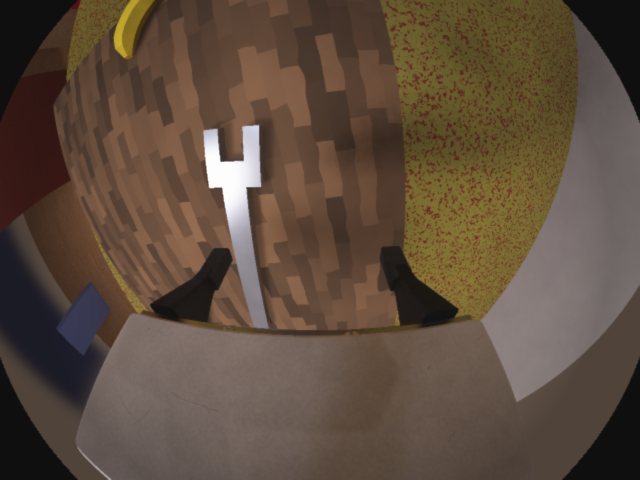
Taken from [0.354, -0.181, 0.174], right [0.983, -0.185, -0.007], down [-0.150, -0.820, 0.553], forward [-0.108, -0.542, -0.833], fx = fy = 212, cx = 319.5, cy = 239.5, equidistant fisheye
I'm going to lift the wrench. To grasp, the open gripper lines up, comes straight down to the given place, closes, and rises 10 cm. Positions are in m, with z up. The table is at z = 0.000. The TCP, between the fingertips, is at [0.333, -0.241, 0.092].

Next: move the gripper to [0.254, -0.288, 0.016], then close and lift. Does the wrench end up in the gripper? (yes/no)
no

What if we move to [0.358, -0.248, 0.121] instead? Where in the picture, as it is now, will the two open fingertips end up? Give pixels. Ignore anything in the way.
[267, 303] and [446, 295]

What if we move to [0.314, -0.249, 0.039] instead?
[237, 222] and [337, 220]

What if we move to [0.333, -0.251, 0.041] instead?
[260, 223] and [364, 221]

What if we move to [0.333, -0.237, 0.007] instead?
[265, 189] and [355, 186]
